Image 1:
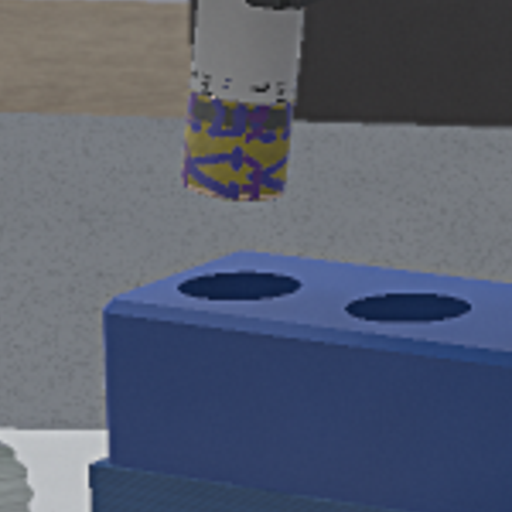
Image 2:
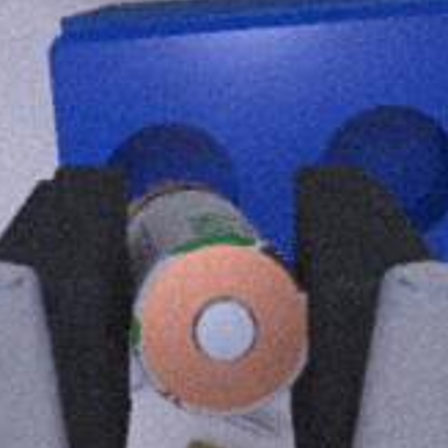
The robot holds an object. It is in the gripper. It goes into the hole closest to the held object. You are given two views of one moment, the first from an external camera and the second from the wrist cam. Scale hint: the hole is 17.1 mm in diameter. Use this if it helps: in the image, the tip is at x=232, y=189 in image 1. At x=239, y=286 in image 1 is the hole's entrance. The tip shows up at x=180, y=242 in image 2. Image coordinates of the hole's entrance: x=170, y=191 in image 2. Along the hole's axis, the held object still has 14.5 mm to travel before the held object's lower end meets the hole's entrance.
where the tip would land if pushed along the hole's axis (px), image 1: x=235, y=292
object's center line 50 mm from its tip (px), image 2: x=223, y=327
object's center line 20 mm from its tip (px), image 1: x=247, y=45
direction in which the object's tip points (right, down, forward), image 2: [-0.09, -0.08, 0.99]
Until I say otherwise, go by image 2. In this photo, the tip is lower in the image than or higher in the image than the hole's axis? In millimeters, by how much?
lower, 3.4 mm
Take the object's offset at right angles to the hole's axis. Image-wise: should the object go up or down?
Up
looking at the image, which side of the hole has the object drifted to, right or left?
right
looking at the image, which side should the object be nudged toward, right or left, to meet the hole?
left
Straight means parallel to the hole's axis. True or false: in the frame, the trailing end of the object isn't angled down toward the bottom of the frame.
True
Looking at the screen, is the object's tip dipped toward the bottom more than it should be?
Yes
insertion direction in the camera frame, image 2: [0.03, -0.14, 0.99]
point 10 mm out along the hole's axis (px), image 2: x=165, y=205
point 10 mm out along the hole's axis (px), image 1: x=237, y=215
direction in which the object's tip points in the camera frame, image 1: [-0.13, 0.94, 0.30]
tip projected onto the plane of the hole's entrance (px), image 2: x=185, y=218
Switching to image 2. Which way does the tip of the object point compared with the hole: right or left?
Left
